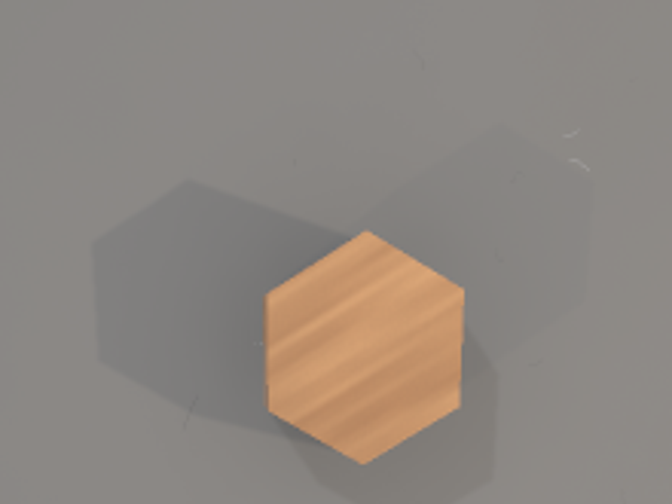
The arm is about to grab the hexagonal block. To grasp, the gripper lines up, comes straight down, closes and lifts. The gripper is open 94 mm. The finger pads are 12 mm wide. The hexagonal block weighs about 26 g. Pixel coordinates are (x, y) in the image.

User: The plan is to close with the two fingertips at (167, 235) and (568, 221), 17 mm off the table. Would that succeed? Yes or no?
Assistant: No
